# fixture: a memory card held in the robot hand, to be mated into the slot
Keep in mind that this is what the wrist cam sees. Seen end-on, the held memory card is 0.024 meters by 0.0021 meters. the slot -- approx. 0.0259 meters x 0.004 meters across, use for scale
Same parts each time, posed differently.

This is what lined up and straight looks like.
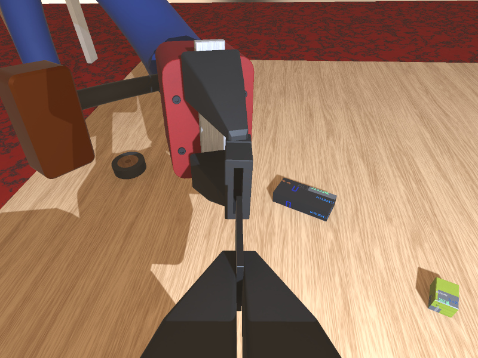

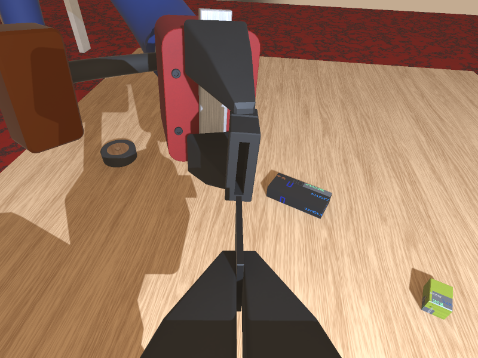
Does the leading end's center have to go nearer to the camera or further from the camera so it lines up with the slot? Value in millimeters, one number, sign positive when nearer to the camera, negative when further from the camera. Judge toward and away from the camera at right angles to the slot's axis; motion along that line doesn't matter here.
+14.9
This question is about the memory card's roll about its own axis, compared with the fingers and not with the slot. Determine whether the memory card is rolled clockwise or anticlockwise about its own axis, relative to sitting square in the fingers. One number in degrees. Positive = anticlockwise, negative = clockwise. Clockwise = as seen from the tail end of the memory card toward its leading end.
0
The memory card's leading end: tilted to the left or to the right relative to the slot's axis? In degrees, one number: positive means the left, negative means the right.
0
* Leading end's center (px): [238, 219]
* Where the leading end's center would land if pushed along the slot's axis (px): [237, 198]
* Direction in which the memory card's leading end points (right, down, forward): [-0.01, -0.58, 0.81]

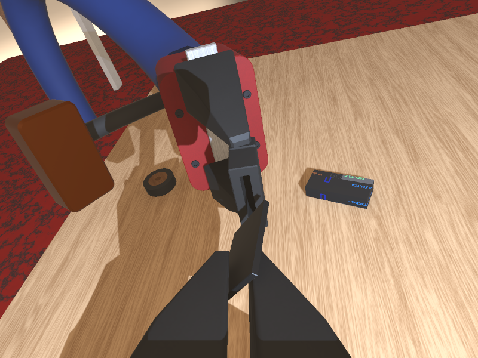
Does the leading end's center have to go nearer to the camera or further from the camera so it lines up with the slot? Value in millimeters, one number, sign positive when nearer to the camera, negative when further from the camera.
+2.2
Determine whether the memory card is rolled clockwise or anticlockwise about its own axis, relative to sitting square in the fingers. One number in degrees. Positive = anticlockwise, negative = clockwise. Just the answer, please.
-27
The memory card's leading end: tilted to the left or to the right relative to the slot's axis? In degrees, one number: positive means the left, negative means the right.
-11
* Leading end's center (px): [250, 218]
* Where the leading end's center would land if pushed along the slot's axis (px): [250, 204]
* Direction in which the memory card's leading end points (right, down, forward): [0.18, -0.62, 0.76]

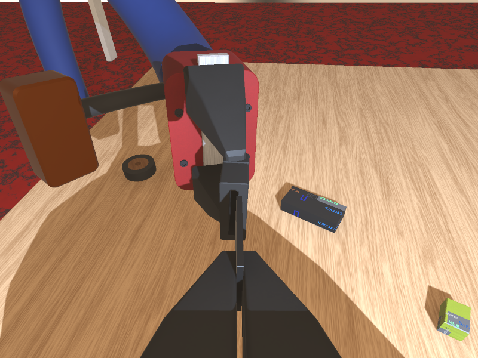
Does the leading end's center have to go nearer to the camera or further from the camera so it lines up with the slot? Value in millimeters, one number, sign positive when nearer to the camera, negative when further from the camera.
-5.4
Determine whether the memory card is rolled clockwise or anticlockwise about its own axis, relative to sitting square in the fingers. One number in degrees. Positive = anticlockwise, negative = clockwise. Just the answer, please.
0
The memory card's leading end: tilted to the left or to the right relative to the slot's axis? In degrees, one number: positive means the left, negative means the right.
+3
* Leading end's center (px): [238, 218]
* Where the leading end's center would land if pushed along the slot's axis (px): [239, 205]
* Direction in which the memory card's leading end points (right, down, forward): [-0.01, -0.60, 0.80]

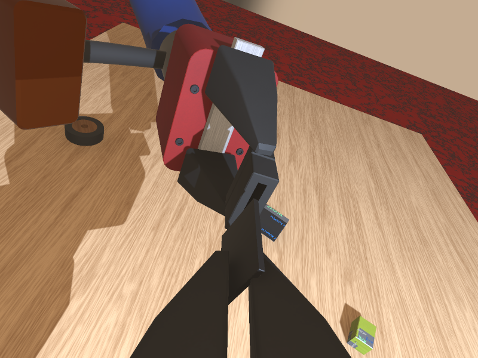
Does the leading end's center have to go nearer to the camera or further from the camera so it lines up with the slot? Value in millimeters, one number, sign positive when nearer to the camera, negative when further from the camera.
-2.0
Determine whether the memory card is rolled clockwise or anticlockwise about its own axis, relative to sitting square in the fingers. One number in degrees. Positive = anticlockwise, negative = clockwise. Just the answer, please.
-30
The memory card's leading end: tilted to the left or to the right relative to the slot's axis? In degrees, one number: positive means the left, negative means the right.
0
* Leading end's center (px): [239, 218]
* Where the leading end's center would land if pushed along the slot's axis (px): [238, 203]
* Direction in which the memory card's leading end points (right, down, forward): [-0.01, -0.60, 0.80]

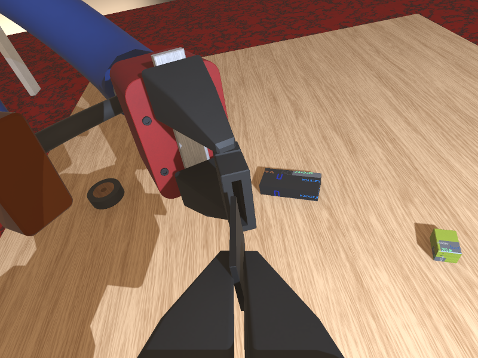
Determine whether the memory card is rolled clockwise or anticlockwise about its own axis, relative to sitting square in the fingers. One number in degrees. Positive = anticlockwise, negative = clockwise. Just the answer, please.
+10
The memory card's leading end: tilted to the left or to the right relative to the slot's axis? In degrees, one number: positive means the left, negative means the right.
-11
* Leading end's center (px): [237, 218]
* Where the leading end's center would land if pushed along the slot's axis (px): [234, 206]
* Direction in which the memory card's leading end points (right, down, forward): [-0.01, -0.60, 0.80]

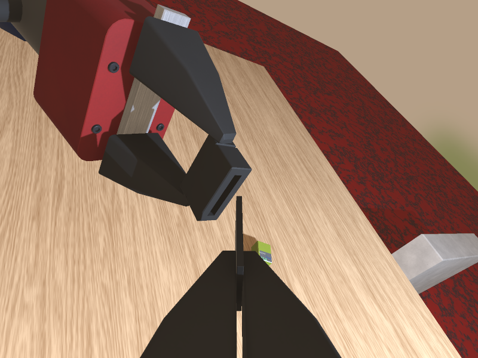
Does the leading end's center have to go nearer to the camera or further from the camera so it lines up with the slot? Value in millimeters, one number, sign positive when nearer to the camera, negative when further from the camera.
-4.9
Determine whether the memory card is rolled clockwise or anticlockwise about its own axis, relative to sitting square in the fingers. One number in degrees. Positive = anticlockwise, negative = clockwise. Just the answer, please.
0
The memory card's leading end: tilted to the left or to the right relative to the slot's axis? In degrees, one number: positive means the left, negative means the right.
-20
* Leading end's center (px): [238, 218]
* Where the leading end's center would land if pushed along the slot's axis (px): [221, 190]
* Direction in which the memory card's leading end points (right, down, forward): [-0.01, -0.60, 0.80]

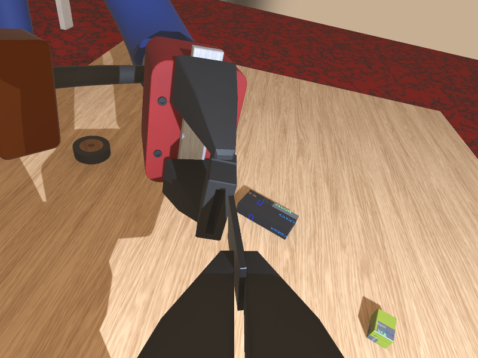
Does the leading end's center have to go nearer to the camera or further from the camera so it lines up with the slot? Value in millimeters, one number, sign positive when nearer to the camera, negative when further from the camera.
-5.0
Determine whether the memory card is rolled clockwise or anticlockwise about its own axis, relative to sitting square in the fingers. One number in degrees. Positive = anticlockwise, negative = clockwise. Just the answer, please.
0
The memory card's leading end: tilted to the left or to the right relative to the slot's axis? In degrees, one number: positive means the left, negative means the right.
+7
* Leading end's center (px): [230, 217]
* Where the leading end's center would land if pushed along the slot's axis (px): [230, 205]
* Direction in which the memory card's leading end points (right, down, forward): [-0.13, -0.62, 0.77]
